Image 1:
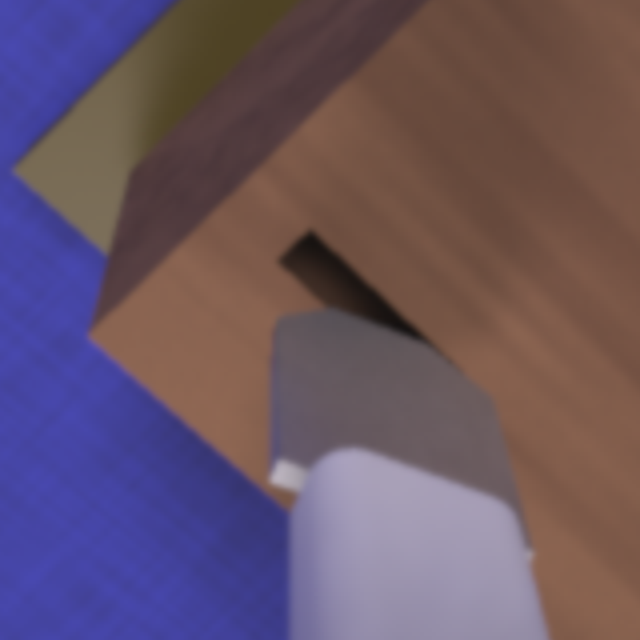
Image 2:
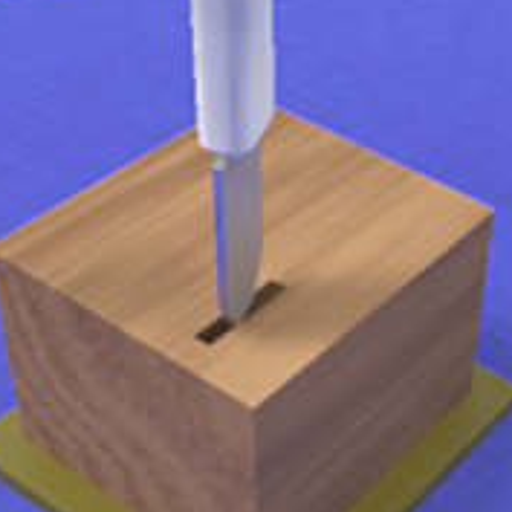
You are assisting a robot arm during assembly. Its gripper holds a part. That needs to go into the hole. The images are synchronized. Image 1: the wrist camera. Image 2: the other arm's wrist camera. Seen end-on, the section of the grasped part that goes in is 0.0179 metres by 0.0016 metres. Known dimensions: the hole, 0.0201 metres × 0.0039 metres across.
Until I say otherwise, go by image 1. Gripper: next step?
Turn the part 22.4 degrees clockwise, as seen from its rear end. Then guide it straight in.

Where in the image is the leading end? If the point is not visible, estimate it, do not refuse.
(378, 330)

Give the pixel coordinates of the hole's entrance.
(382, 328)

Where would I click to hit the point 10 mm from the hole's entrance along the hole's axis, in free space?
(388, 372)

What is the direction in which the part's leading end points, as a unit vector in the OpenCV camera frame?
[-0.11, -0.39, 0.91]

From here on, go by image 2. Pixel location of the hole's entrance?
(241, 311)

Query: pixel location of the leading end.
(242, 312)

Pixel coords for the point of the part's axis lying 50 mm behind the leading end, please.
(234, 53)

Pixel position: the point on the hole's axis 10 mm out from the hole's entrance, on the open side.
(240, 266)

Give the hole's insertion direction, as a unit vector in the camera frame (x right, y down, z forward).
[-0.07, 0.75, 0.66]

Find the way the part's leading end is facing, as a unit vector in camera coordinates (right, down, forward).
[-0.07, 0.75, 0.66]

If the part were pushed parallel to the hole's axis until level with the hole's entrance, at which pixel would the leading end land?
(242, 312)

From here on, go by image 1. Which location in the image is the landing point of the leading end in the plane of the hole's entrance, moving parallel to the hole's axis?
(378, 330)

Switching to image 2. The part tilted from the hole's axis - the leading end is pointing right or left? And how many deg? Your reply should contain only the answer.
0.0 degrees
